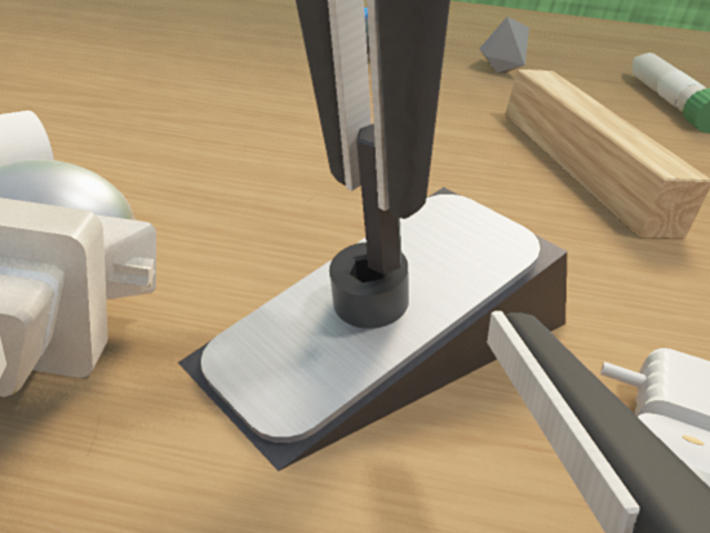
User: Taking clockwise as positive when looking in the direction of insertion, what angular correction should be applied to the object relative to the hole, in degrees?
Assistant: 11°
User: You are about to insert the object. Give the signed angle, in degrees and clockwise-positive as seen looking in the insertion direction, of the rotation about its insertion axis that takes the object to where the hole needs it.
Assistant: +11°
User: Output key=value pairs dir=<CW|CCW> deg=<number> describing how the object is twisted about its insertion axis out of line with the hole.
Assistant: dir=CCW deg=11
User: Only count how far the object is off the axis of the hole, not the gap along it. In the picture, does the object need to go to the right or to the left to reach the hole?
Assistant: It needs to go to the left.
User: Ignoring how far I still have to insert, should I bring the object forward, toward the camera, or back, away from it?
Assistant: I should bring it back.
